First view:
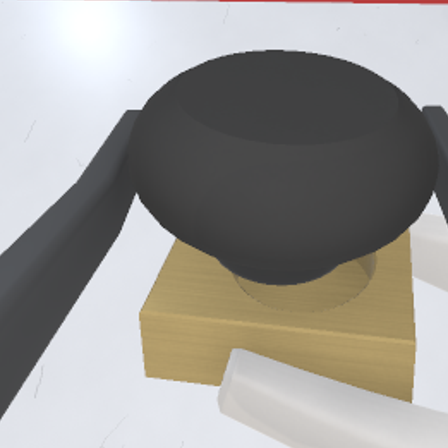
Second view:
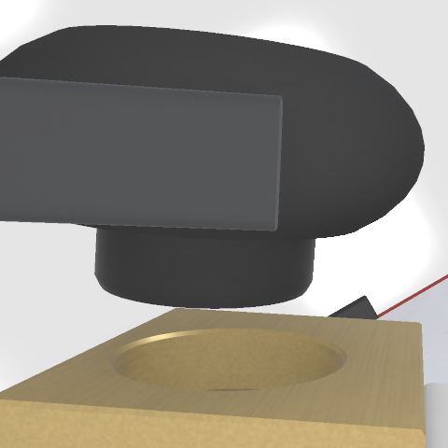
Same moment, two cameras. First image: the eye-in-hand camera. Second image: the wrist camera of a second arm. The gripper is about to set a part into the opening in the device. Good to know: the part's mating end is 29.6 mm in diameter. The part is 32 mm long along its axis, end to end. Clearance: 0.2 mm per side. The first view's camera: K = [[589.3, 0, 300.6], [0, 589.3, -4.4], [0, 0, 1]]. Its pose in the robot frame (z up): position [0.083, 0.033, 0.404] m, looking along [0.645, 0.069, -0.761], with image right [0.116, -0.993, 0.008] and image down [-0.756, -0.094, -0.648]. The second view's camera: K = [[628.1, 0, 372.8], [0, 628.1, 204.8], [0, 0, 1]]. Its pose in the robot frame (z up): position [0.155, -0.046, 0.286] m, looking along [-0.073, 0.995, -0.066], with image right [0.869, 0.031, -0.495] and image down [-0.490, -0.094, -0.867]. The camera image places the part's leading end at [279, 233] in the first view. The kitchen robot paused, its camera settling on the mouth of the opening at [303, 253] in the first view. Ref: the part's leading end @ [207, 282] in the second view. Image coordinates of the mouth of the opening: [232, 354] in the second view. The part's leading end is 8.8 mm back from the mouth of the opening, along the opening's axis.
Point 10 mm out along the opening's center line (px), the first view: [303, 213]
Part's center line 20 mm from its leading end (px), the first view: [284, 144]
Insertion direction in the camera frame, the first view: [0.00, 0.96, 0.30]
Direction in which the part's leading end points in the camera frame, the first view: [-0.06, 0.96, 0.26]
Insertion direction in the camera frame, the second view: [-0.05, 1.00, 0.02]
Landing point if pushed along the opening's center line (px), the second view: [205, 344]
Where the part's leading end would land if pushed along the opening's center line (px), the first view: [279, 269]
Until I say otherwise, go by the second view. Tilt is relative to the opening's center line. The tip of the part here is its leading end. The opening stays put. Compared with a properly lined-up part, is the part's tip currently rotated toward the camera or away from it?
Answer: The tip is rotated 4° away from the camera.
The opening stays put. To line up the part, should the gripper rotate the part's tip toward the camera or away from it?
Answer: Rotate the tip 4° toward the camera.
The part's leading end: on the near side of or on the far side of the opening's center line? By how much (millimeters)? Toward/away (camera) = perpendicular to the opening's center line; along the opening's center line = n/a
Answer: 6 mm to the far side
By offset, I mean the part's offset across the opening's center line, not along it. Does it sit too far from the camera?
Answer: Yes.
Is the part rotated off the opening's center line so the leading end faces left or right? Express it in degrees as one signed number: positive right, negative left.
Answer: -1
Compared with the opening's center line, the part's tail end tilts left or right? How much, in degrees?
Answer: 1 deg right
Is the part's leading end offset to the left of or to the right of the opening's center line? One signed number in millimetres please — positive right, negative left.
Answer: -4
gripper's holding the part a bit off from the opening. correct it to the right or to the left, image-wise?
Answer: to the right
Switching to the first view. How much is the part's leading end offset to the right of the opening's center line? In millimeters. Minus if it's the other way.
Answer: -5
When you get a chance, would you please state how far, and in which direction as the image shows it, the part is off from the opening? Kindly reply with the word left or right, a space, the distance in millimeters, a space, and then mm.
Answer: left 5 mm
